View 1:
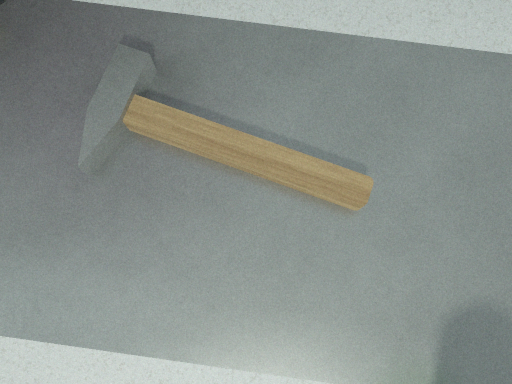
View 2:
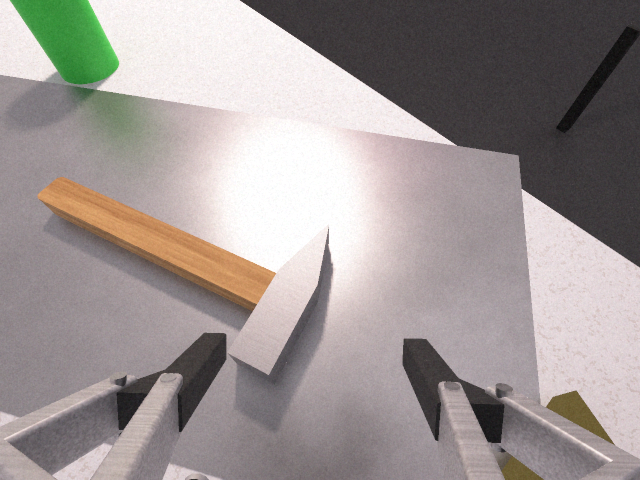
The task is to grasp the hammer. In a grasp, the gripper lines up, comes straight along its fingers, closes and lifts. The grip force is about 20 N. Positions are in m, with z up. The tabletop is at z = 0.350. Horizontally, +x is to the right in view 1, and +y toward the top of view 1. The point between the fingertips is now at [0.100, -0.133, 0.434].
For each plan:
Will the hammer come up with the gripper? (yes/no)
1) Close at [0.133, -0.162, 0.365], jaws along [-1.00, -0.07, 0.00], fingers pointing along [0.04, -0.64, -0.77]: yes
